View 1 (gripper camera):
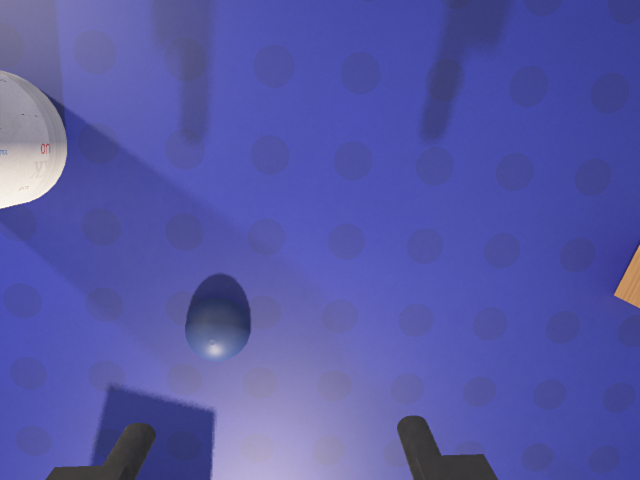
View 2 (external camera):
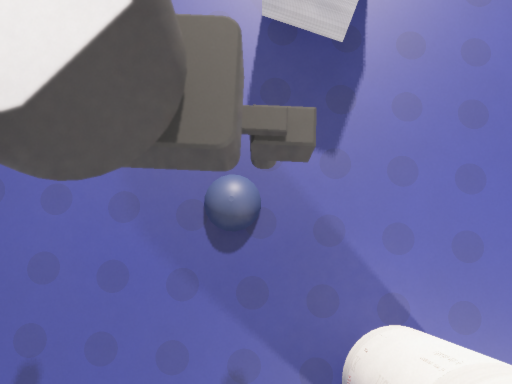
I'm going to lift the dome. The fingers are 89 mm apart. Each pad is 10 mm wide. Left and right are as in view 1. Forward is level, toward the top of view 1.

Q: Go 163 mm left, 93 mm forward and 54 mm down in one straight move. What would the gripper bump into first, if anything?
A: The bottle
